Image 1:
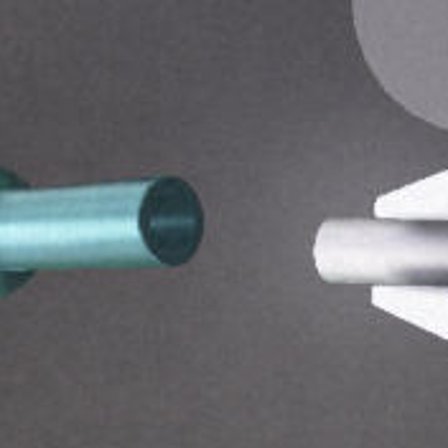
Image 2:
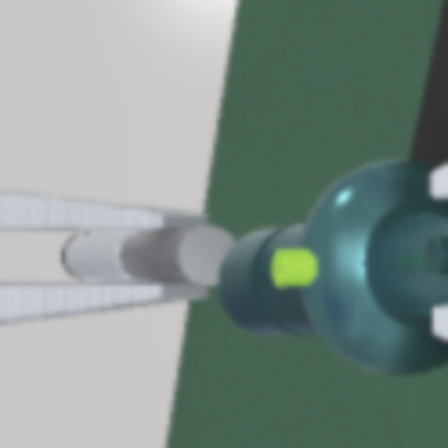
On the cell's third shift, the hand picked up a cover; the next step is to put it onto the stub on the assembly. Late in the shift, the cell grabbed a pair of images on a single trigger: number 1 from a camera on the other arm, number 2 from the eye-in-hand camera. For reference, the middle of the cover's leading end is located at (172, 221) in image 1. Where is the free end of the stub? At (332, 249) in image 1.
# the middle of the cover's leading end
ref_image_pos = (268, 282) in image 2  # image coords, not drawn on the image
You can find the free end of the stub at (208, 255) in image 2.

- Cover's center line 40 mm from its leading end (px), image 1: (25, 229)
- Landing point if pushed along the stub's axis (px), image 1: (337, 224)
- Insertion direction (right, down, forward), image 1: [0.91, 0.02, -0.40]

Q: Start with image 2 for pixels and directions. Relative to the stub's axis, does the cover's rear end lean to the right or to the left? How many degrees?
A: Right, 4°
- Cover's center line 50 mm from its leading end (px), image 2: (395, 267)

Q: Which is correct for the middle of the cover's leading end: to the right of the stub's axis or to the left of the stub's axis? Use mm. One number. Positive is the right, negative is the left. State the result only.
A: 1.6
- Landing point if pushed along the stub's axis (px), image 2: (216, 279)
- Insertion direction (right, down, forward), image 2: [-0.46, 0.04, 0.89]
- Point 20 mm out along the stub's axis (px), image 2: (235, 255)

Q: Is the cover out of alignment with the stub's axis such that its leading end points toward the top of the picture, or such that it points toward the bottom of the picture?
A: Down

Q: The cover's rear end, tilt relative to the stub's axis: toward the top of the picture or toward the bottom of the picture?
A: Up

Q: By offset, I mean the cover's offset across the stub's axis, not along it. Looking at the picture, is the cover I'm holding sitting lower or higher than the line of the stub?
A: lower

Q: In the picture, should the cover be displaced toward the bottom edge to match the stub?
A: No
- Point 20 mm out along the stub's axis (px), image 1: (235, 246)

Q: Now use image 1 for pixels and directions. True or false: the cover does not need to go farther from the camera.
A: True

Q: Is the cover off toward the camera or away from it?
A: away
